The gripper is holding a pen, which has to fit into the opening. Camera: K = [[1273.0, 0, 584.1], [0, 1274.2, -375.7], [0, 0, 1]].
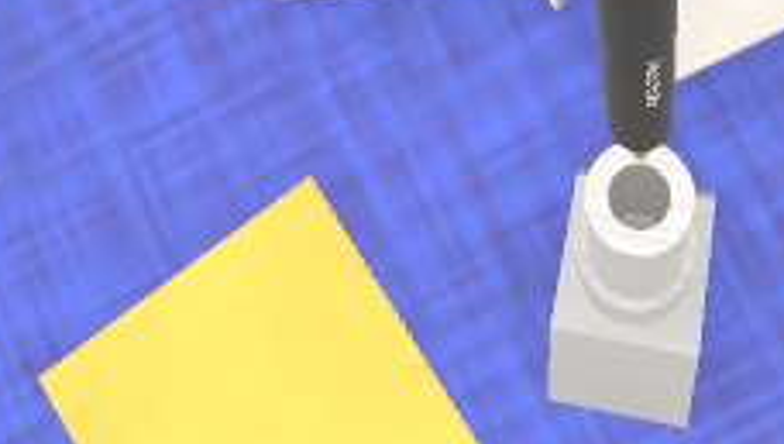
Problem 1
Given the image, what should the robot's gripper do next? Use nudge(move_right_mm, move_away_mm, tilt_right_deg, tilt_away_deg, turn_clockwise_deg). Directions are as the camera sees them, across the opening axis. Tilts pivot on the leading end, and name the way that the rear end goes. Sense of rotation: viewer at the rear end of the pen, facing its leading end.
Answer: nudge(0.1, -0.2, 2, 0, 0)
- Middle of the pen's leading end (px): (641, 157)
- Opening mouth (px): (639, 196)
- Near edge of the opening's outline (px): (637, 230)
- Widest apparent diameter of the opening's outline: 67 px
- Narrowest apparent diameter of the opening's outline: 63 px
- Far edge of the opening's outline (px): (641, 163)
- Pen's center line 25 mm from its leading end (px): (639, 104)
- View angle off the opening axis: 15 deg
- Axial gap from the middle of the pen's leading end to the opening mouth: 21 mm
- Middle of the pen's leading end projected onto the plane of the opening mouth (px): (638, 194)
